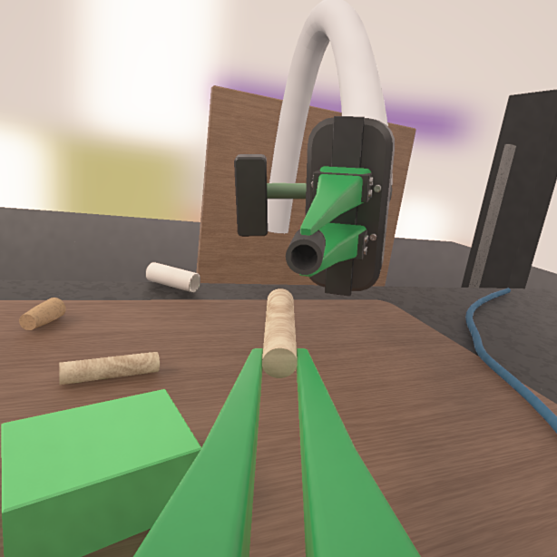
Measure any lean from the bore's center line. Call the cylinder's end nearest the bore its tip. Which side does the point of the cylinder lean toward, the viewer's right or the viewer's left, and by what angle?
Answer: The viewer's left, 9°

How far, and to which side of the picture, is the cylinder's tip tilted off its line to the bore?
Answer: 9° to the left

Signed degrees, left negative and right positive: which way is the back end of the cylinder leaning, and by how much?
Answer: +9°

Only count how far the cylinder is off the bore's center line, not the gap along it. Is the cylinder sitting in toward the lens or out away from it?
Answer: out

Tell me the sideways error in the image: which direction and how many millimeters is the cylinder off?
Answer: Left, 3.0 mm

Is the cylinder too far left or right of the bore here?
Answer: left

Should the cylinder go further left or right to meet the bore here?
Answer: right
